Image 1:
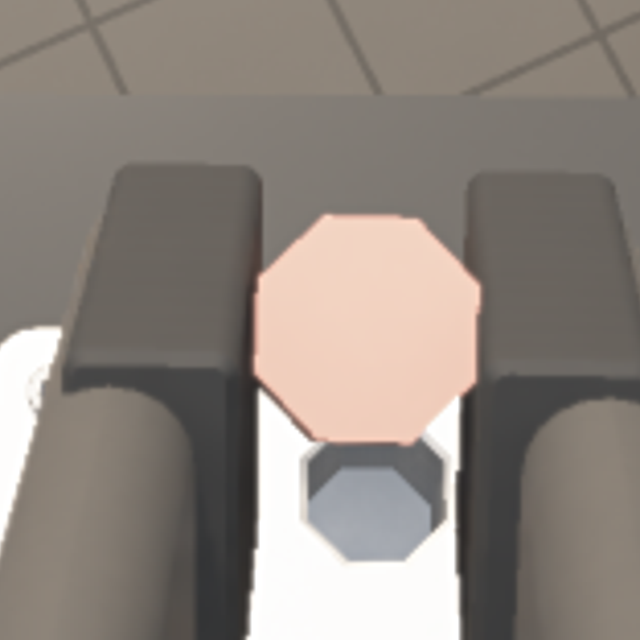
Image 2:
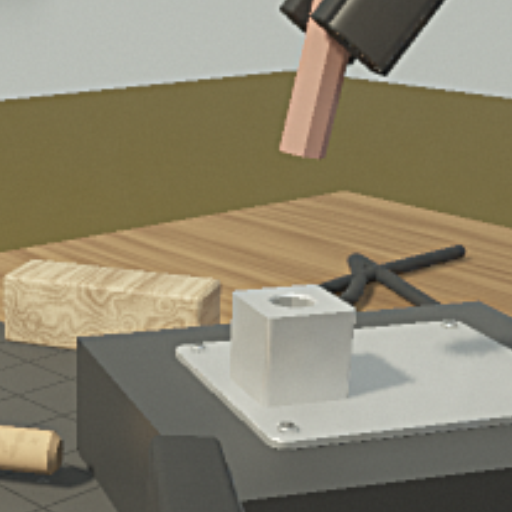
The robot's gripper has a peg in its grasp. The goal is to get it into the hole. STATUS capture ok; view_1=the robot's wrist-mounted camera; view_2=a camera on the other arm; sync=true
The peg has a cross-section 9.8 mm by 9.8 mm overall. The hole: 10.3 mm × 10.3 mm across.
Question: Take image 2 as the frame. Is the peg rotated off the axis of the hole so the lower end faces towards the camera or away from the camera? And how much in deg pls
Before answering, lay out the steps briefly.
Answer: If it were straight, the peg would be seen about 80° from end-on
It's seen about 84° from end-on
Its upper end leans 84 - 80 = 4° away from the camera, so its lower end points towards the camera
Final answer: Towards, 4°
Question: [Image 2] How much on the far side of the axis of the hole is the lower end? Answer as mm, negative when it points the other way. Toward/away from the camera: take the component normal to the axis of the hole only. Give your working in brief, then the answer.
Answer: Lower end at (302, 154), hole at (292, 300)
Gap along the axis ≈ 36.5 mm
Pushed straight in, it lands at (293, 304)
Its miss has a component of 4.3 px towards the camera
Scale that way ≈ 1.19 px/mm
Offset = 4.3 / 1.19 = 3.6 mm
Final answer: -3.6
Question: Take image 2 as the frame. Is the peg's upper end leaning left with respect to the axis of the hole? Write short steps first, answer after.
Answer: Lower end at (302, 154)
20 mm back along its center line: (322, 66)
If it were straight, that would be at (307, 65)
The difference has a component of 15.2 px right
At about 4.51 px/mm, that's 15.2 / 4.51 = 3.4 mm
Its upper end leans asin(3.4 / 20) = 10° that way, so its lower end points left
Final answer: No
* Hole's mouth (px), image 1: (376, 489)
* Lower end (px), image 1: (344, 360)
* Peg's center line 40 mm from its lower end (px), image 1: (364, 332)
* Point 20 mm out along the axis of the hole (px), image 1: (388, 436)
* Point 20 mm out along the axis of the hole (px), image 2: (297, 220)
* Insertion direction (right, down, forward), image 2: [0.01, 0.94, 0.35]
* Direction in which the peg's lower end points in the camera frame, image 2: [-0.17, 0.94, 0.30]
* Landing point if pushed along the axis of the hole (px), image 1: (331, 469)
